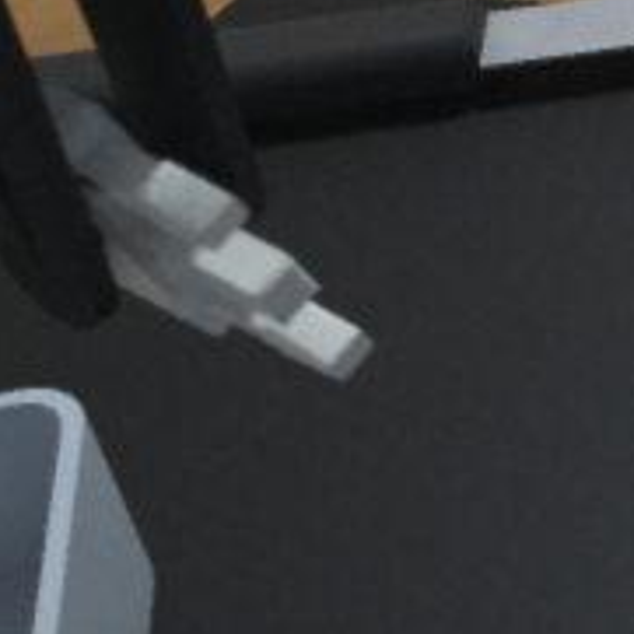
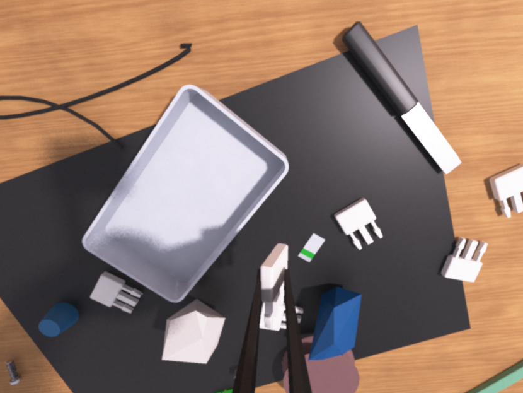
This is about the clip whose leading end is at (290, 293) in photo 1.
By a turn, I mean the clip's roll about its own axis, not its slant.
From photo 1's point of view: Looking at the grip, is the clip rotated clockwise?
No
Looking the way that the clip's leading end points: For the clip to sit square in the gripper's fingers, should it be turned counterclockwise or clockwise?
Counterclockwise
